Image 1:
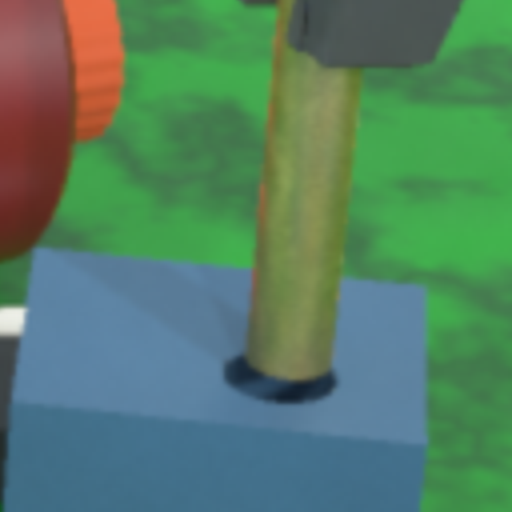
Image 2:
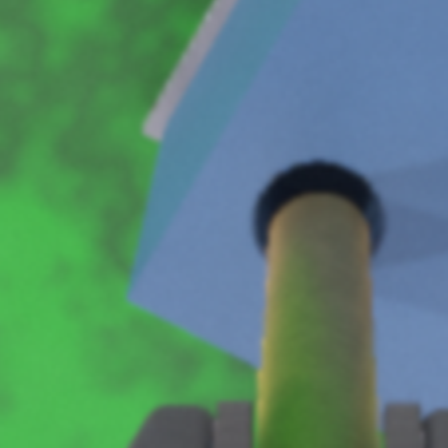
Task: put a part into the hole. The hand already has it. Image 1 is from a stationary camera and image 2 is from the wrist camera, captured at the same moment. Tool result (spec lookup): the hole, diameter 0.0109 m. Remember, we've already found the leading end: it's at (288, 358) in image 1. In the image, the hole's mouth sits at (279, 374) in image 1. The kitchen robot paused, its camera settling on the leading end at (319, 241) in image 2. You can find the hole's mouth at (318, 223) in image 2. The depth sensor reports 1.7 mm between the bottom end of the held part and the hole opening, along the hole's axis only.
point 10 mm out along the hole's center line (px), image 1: (288, 284)
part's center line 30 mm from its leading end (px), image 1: (316, 81)
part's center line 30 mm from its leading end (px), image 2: (318, 431)
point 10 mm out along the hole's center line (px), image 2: (318, 276)
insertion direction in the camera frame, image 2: [0.00, -0.18, 0.98]
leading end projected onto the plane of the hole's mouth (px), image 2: (319, 232)
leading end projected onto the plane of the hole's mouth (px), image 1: (287, 373)
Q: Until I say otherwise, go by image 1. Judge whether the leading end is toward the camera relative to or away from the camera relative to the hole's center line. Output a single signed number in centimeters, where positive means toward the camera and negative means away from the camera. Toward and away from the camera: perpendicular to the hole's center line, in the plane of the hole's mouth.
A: -0.05
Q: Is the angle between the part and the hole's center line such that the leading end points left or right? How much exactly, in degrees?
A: 0 deg
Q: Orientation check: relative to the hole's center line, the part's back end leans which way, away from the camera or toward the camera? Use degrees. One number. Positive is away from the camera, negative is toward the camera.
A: 0
